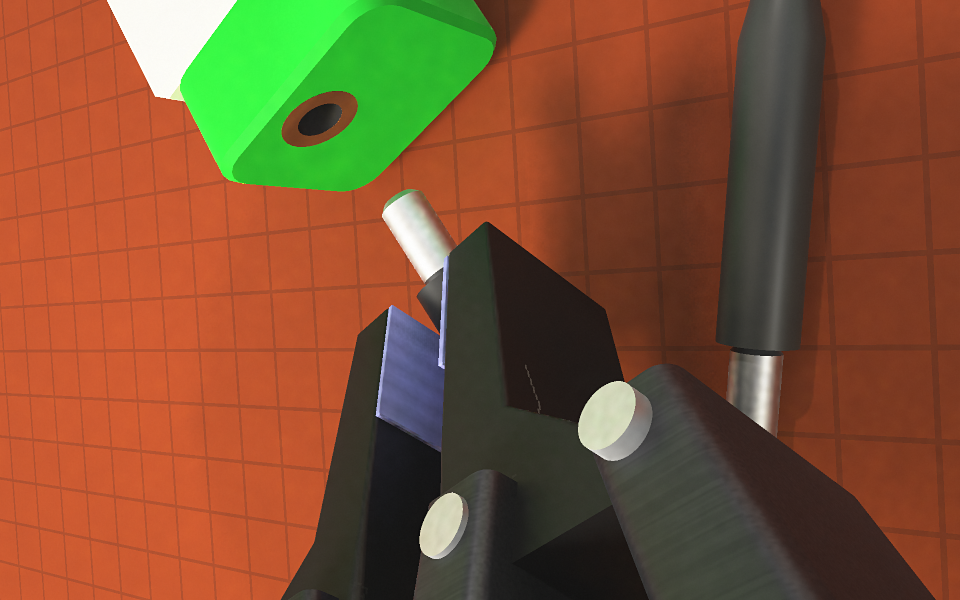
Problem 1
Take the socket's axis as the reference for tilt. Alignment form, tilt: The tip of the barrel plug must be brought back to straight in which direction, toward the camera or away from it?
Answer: The tip must be brought back 8° away from the camera.

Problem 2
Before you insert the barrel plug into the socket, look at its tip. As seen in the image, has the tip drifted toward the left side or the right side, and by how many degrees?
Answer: The left side, 3 degrees

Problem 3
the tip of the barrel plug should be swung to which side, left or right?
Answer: right

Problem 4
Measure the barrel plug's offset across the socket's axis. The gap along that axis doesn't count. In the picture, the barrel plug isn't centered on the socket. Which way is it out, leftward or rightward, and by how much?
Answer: Rightward, 3.4 mm
